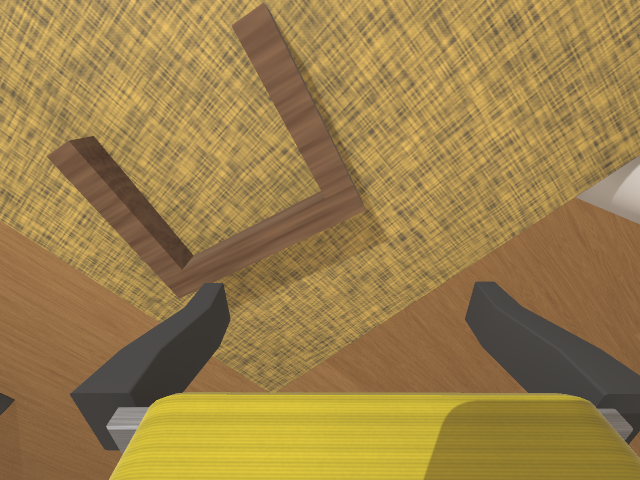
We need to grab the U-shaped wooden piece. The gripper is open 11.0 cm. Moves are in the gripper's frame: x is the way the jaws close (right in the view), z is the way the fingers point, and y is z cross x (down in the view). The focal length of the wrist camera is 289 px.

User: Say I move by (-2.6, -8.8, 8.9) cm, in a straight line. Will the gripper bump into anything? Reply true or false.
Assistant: false
